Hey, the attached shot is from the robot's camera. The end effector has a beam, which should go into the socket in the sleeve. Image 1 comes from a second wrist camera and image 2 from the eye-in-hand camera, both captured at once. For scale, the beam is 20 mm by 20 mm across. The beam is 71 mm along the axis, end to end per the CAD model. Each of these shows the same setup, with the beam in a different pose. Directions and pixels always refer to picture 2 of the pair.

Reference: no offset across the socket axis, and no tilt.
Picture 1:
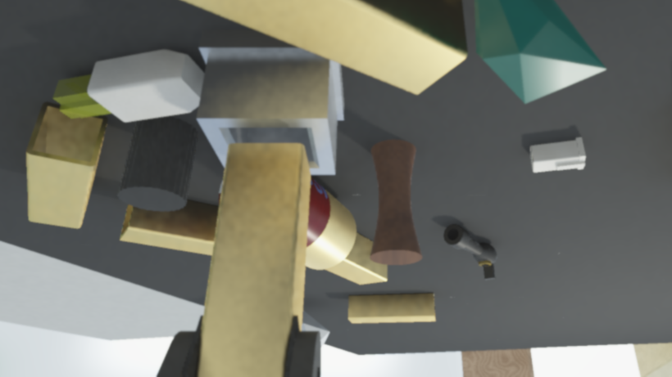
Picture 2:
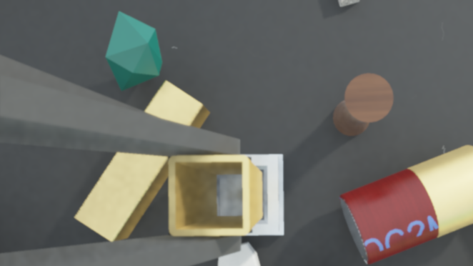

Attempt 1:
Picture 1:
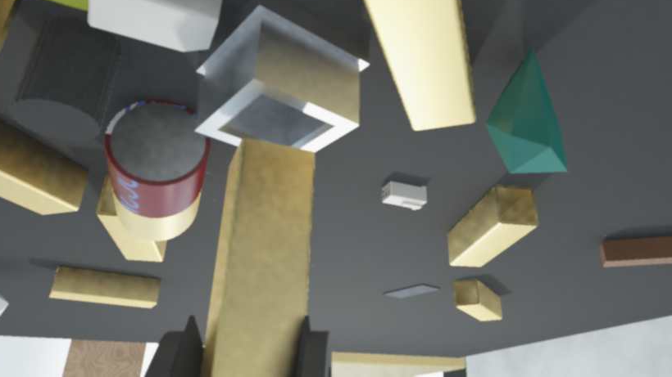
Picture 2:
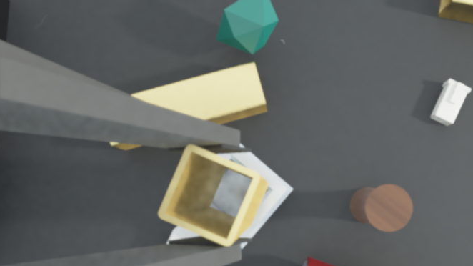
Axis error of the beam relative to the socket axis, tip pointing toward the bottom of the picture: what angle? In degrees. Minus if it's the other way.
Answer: 0

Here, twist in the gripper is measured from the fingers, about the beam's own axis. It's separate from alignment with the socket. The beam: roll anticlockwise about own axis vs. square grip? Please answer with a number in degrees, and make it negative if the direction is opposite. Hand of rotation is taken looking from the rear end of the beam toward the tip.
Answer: -24

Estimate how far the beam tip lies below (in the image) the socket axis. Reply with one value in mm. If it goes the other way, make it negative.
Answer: 1.0

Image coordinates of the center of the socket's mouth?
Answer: (233, 193)
